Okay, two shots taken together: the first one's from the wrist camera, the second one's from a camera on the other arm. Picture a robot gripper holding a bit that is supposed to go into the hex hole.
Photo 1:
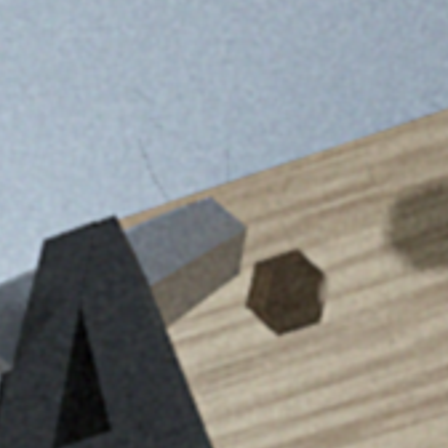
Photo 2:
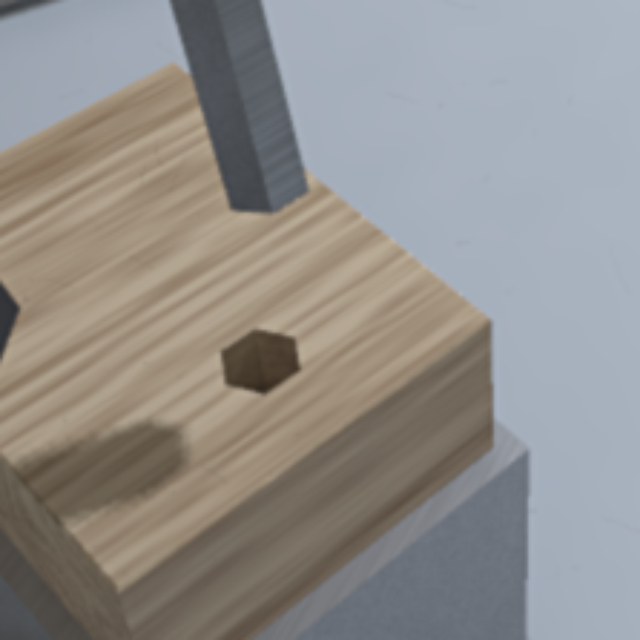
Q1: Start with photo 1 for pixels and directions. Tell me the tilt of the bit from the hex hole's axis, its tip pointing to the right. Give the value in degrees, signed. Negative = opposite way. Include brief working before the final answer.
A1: Tip at (203, 242)
50 mm back along its center line: (66, 320)
If it were straight, that would be at (18, 170)
The difference has a component of 43.8 px to the right
At about 16.38 px/mm, that's 43.8 / 16.38 = 2.7 mm
Its back end leans asin(2.7 / 50) = 3° that way, so its tip points to the left
Final answer: -3

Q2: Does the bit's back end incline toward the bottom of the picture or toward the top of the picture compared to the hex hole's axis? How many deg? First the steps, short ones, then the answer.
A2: Tip at (203, 242)
50 mm back along its center line: (66, 320)
If it were straight, that would be at (18, 170)
The difference has a component of 150.5 px toward the bottom of the picture
At about 17.03 px/mm, that's 150.5 / 17.03 = 8.8 mm
Its back end leans asin(8.8 / 50) = 10° that way, so its tip points toward the top of the picture
Final answer: Down, 10 degrees

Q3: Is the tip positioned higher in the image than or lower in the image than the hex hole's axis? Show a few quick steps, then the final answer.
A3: Tip at (203, 242), hex hole at (287, 292)
Gap along the axis ≈ 24.8 mm
Pushed straight in, it lands at (260, 265)
Its miss has a component of 28.0 px toward the top of the picture
Scale that way ≈ 10.52 px/mm
Offset = 28.0 / 10.52 = 2.7 mm
Final answer: Higher
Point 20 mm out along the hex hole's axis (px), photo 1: (246, 278)
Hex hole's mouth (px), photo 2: (260, 360)
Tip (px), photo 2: (268, 192)
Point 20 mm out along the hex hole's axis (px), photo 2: (236, 220)
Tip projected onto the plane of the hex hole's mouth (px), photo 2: (294, 370)

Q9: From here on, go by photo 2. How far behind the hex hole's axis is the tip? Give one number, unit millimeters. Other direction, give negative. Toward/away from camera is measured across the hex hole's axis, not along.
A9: -2.0

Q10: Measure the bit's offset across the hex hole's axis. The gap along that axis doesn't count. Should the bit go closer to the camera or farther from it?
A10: Farther
